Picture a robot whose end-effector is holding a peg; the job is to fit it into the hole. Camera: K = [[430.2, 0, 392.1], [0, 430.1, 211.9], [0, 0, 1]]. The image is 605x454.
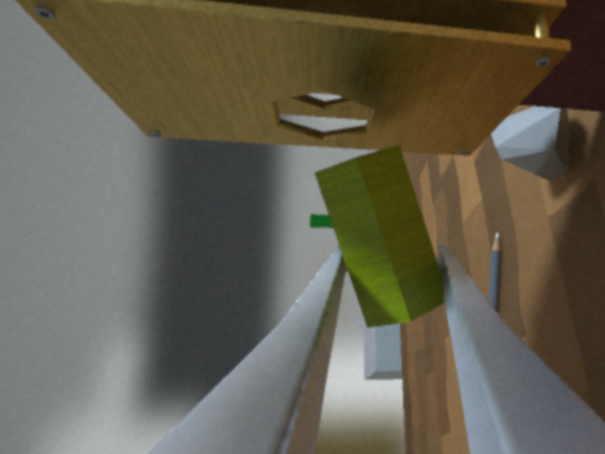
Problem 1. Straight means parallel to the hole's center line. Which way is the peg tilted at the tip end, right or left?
Left
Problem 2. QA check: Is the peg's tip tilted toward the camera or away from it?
The tip is tilted 16° toward the camera.
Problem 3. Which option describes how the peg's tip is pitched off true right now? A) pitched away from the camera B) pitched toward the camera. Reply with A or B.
B
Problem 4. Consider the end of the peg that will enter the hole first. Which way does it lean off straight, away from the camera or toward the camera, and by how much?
Toward the camera, 16°
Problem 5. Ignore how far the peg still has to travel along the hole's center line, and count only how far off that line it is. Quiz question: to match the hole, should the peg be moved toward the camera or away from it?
Toward it
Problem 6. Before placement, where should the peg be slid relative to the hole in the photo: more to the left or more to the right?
It should be slid more to the left.
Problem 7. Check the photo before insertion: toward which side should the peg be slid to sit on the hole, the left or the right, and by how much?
The left, 13.4 mm
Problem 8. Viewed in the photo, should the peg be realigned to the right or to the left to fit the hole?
Left
